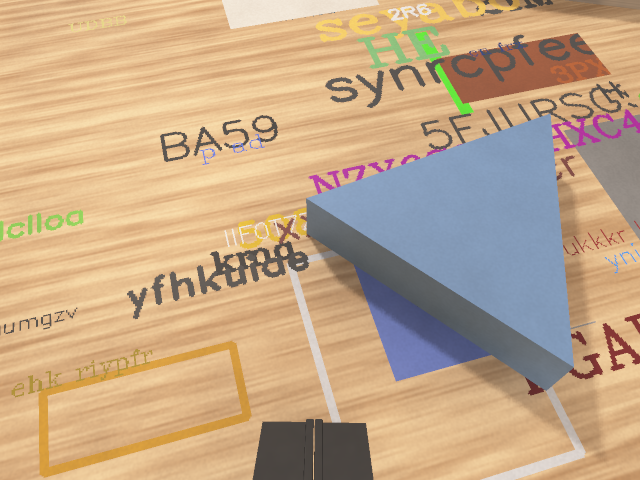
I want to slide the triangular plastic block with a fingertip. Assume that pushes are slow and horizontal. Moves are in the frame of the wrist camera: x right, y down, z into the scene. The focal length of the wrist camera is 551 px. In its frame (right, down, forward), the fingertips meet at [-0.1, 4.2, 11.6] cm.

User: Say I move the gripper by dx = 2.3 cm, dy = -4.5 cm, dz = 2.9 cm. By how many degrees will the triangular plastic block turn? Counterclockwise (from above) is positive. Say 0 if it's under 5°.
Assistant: -15

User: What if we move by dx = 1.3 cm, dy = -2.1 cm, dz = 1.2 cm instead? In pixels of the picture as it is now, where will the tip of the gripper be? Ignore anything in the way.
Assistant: [370, 329]

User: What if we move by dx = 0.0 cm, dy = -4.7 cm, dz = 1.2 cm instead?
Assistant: [314, 218]

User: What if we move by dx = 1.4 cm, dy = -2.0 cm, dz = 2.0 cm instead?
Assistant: [371, 329]

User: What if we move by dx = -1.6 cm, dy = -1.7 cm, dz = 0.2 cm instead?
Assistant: [238, 353]
